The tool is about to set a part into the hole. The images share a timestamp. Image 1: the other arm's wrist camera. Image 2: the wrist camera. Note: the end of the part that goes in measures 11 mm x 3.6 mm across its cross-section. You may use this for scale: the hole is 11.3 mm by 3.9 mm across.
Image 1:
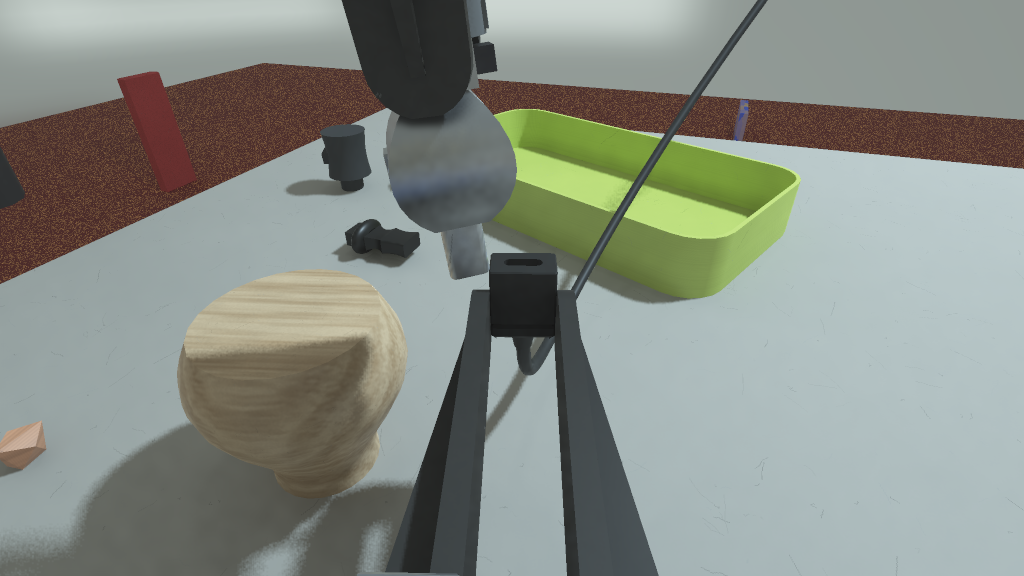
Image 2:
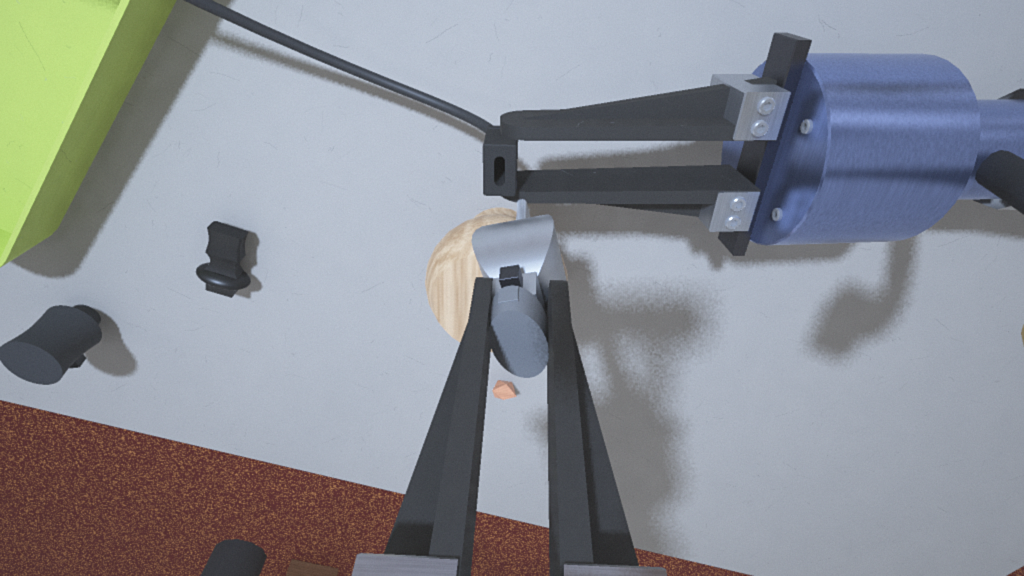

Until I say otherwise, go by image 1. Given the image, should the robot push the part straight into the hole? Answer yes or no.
No. Swing the part's back end 7 deg right, pivoting on its leading end. Turn it 14 deg clockwise, as seen from its back end. Shift the part 15.0 mm right and 8.5 mm away from the camera. Then push it straight in.

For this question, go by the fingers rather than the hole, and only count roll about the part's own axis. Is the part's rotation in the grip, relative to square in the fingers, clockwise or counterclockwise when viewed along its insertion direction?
Counterclockwise

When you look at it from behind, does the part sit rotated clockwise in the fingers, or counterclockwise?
counterclockwise
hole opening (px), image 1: (523, 262)
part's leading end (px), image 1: (470, 273)
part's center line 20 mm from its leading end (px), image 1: (457, 206)
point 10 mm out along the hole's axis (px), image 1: (523, 231)
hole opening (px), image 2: (499, 171)
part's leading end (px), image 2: (524, 211)
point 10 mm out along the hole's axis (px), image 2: (497, 182)
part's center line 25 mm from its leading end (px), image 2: (522, 251)
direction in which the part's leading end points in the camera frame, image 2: [0.04, -0.65, 0.76]
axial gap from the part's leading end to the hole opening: 1.6 mm
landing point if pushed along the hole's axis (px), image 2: (524, 209)
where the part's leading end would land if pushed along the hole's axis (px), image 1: (470, 278)
